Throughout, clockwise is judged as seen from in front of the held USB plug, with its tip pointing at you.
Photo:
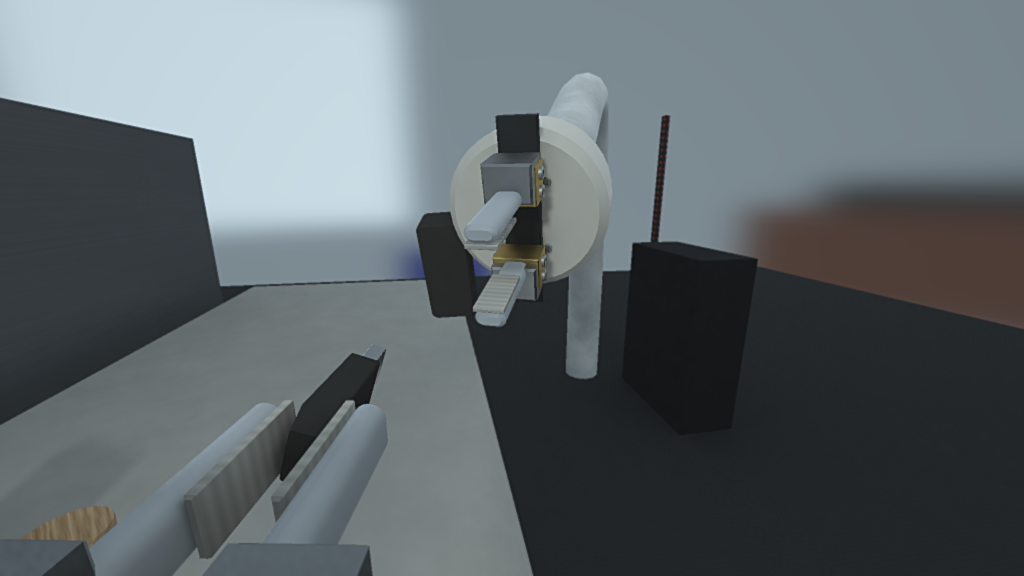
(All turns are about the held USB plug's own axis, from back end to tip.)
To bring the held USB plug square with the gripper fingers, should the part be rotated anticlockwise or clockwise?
clockwise
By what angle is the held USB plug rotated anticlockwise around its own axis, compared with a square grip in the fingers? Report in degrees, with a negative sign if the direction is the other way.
19
